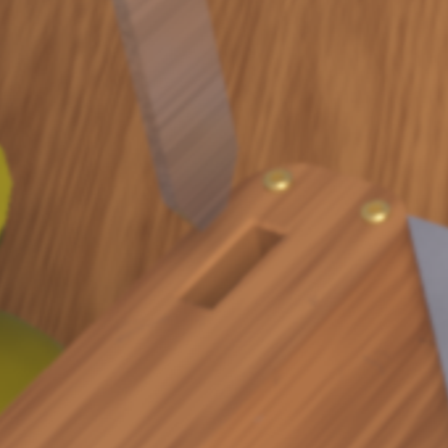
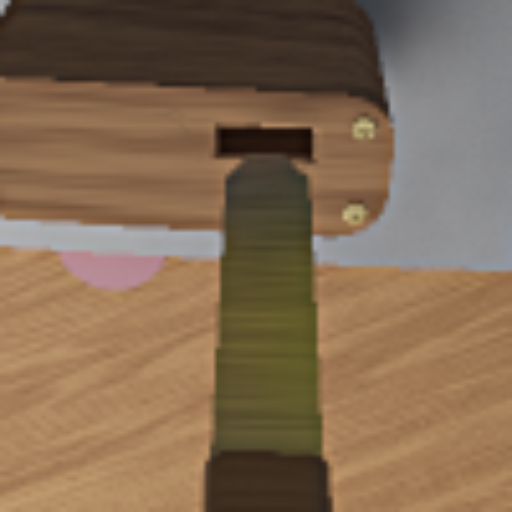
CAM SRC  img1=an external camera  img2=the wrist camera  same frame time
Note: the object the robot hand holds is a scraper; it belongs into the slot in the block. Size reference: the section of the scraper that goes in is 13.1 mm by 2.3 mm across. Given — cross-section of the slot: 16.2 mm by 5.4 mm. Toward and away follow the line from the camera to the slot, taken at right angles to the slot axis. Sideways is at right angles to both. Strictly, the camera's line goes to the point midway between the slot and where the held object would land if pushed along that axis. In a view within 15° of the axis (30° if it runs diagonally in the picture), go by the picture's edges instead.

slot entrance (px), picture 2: [266, 143]
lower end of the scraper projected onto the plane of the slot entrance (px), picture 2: [267, 135]
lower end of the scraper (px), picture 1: [211, 218]
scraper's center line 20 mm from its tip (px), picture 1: [185, 107]
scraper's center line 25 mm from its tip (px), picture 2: [267, 248]
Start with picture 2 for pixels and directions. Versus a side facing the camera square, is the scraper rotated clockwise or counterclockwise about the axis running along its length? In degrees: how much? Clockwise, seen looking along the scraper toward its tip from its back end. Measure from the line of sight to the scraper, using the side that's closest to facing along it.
2° clockwise
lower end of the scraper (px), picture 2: [267, 157]
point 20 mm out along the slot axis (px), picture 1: [198, 152]
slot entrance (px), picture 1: [231, 262]
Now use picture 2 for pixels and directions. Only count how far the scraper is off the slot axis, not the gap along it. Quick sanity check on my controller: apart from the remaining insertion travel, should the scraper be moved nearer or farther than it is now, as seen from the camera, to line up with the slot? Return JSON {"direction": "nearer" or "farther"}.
{"direction": "farther"}
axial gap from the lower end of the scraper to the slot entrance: 8 mm
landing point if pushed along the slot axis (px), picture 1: [224, 259]
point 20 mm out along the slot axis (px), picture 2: [265, 203]
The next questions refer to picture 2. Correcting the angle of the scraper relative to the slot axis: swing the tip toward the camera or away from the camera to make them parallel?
away
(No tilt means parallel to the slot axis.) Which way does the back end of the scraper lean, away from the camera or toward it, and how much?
Away from the camera, 4 degrees.
